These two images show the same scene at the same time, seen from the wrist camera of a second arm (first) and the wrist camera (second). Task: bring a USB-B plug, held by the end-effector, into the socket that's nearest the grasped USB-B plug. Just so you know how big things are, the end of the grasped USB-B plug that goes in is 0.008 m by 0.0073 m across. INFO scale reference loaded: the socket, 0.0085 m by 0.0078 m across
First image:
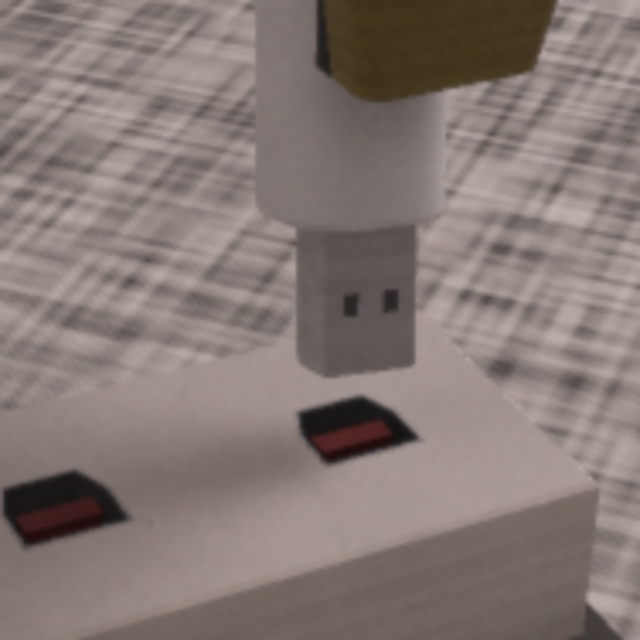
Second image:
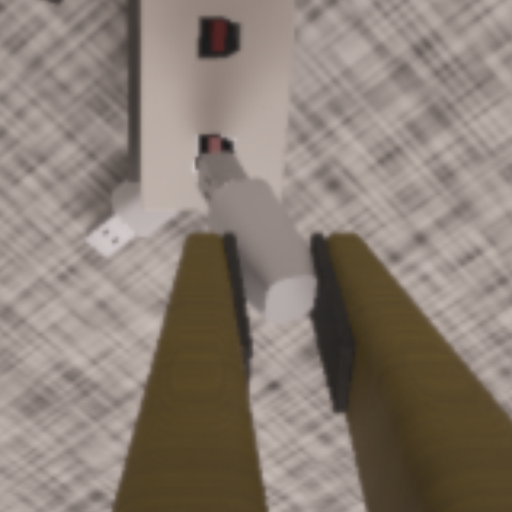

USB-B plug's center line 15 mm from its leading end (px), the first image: (350, 176)
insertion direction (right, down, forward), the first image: [-0.04, 0.82, 0.57]
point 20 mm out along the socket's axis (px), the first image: (361, 212)
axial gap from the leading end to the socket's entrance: 6.8 mm
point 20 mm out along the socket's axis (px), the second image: (223, 209)
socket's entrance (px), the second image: (215, 152)
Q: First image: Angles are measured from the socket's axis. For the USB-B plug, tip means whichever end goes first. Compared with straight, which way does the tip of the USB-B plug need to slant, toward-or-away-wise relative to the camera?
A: Away from the camera
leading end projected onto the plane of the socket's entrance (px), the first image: (345, 433)
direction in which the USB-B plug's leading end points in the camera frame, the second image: [-0.28, -0.54, 0.80]
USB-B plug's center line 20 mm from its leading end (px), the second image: (253, 234)
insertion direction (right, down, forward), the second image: [0.00, -0.45, 0.89]
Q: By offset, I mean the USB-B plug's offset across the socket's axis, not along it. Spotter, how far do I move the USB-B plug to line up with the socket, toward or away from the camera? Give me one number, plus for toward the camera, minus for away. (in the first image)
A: -0.9 mm
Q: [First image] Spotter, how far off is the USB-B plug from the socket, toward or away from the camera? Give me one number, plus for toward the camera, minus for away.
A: +0.9 mm
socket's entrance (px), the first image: (352, 428)
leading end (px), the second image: (215, 167)
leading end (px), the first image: (348, 362)
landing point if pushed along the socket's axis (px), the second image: (212, 149)
